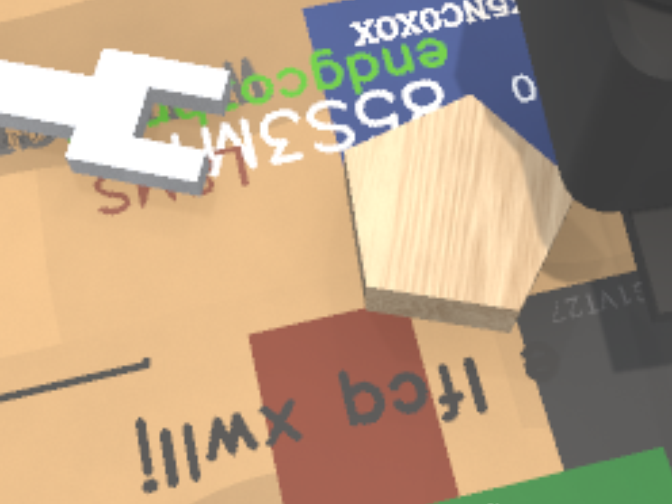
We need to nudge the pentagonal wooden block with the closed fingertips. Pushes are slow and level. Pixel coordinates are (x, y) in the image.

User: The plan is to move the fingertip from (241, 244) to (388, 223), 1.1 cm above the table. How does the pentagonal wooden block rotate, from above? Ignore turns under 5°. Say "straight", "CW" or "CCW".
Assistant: straight
